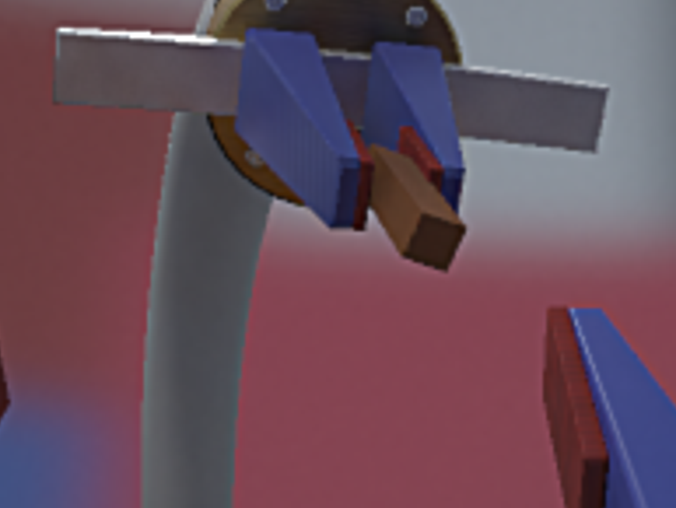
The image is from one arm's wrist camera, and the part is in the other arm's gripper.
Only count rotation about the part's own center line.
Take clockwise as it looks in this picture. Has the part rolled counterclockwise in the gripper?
no

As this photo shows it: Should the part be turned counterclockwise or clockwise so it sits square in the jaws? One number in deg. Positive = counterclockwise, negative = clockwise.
16

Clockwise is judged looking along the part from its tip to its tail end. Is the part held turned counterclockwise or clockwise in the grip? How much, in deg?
16° clockwise

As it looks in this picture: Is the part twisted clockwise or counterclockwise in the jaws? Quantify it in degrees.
16° clockwise
